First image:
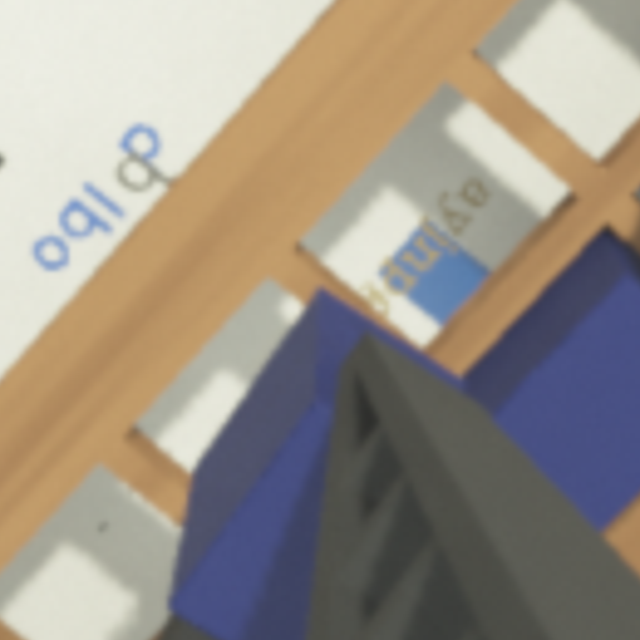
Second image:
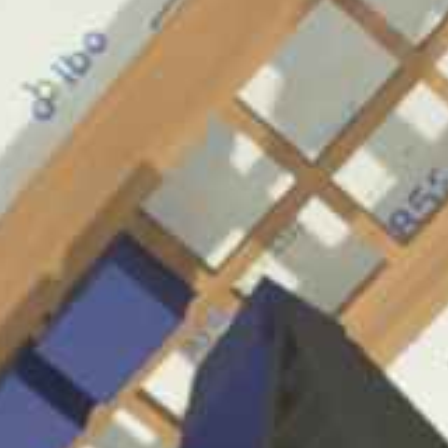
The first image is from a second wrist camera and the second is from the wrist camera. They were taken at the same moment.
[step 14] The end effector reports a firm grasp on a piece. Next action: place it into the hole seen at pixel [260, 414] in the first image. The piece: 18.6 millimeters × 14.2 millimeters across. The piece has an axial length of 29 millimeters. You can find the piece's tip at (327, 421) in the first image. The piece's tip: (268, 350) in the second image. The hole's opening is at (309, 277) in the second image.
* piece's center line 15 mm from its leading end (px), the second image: (267, 387)

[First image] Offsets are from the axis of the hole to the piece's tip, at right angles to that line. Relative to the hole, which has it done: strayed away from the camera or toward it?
toward
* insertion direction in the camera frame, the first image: [0.02, -0.26, 0.97]
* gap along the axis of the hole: 18 mm
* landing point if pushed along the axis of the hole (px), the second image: (270, 310)
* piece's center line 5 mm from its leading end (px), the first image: (327, 441)
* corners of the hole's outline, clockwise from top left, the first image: (268, 276), (401, 389), (253, 547), (121, 438)

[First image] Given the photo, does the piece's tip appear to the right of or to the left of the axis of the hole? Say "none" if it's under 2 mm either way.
right

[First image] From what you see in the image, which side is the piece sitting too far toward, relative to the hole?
The right
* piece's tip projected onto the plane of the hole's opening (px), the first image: (328, 356)
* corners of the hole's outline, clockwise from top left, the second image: (314, 196), (391, 263), (303, 355), (228, 291)

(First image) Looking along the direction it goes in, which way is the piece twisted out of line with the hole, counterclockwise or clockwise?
It's twisted 7° counterclockwise out of line.

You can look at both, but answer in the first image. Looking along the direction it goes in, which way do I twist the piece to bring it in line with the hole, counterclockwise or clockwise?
Twist it 7° clockwise.
